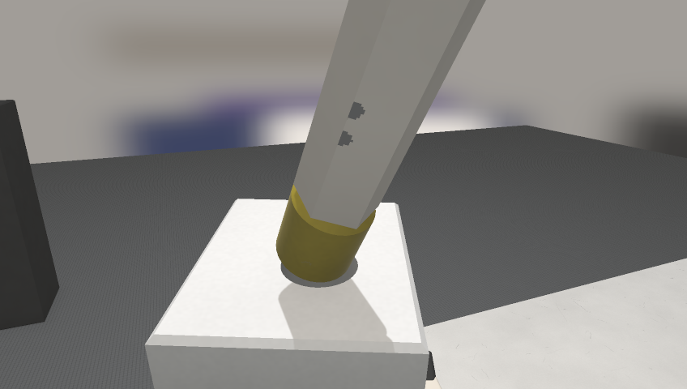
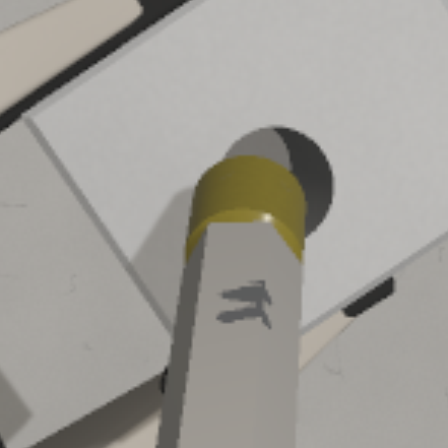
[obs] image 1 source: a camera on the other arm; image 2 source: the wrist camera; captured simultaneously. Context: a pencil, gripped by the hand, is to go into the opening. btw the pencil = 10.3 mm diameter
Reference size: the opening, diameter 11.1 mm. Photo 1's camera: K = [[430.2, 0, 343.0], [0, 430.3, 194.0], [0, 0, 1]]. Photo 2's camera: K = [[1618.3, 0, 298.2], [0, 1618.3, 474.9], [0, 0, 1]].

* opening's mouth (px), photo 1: [319, 264]
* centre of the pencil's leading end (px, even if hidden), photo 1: [312, 253]
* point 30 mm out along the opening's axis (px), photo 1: [317, 42]
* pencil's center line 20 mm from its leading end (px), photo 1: [359, 138]
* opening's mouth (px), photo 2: [275, 187]
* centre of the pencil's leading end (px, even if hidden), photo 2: [249, 201]
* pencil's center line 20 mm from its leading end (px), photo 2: [237, 323]
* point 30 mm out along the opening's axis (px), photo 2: [316, 212]
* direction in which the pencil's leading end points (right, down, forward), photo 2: [0.03, -0.63, 0.78]
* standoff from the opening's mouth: 0.0036 m
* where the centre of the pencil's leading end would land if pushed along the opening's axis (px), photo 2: [246, 198]
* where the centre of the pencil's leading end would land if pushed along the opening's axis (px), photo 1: [313, 275]
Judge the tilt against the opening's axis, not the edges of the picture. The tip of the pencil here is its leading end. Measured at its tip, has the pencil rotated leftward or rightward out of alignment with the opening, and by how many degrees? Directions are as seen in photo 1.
Leftward, 15°
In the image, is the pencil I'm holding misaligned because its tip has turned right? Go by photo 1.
No
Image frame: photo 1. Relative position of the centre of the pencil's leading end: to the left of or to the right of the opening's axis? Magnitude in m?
0.0009 m left
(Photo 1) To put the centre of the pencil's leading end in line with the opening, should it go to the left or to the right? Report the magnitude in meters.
0.0009 m right
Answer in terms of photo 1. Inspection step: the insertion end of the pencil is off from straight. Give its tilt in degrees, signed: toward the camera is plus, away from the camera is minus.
-22°
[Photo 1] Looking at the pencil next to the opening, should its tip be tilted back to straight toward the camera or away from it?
Its tip should be tilted back toward the camera.
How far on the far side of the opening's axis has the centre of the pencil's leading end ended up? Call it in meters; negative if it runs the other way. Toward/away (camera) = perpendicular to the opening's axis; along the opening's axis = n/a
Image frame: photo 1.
-0.0028
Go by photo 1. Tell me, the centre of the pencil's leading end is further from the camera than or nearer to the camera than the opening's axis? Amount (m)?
0.0028 m nearer
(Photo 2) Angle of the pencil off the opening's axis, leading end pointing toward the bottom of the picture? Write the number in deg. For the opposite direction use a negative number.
-25
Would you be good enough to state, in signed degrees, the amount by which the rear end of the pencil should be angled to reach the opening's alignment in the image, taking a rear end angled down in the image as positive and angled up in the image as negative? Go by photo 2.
-25°
